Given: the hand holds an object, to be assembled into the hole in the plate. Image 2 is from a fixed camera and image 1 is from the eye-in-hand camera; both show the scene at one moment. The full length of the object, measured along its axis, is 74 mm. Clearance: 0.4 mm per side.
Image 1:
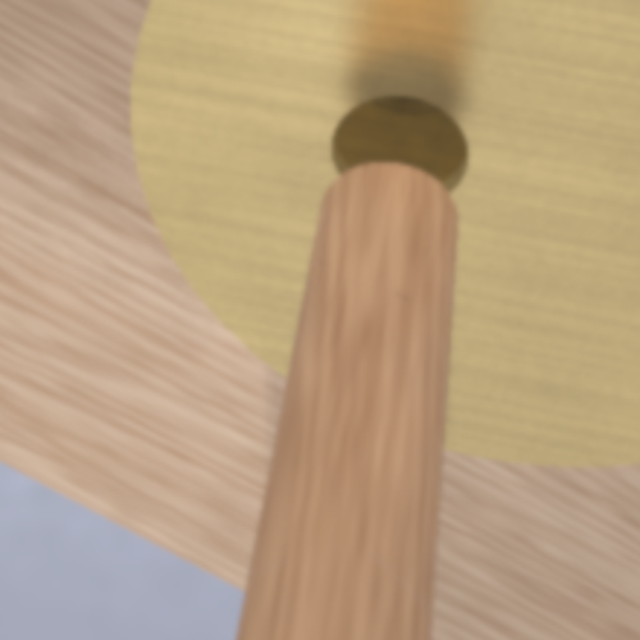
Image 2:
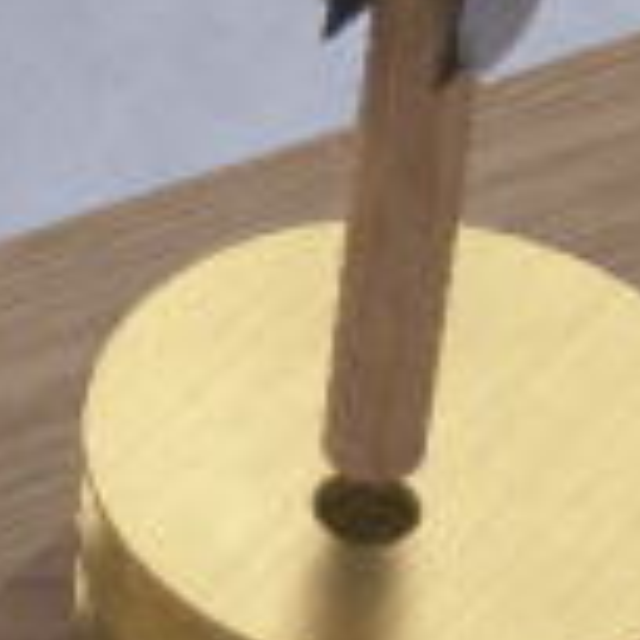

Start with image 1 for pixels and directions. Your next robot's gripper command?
It's lined up and straight, so guide it straight in.
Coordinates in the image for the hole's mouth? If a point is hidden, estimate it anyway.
(399, 152)
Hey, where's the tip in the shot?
(389, 210)
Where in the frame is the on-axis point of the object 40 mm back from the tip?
(342, 570)
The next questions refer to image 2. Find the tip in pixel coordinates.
(372, 453)
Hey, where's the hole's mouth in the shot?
(366, 507)
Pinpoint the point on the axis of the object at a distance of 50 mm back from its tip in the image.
(414, 127)
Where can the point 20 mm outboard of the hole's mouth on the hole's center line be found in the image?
(382, 387)
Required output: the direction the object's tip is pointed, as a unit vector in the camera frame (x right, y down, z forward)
[0.01, 0.72, 0.69]
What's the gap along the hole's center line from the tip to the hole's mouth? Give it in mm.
9 mm
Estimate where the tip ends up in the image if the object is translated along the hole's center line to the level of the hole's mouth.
(365, 508)
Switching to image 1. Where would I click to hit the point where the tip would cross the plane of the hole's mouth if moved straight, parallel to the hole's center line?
(397, 151)
